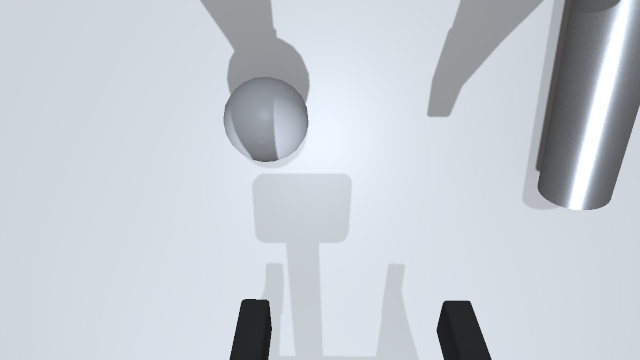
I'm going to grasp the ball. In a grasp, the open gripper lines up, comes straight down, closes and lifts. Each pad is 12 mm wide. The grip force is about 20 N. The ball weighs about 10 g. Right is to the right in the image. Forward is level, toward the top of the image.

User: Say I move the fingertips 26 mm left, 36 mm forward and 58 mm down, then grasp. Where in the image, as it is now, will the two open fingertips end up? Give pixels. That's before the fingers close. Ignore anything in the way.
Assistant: [213, 126] and [351, 127]

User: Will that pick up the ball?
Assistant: Yes
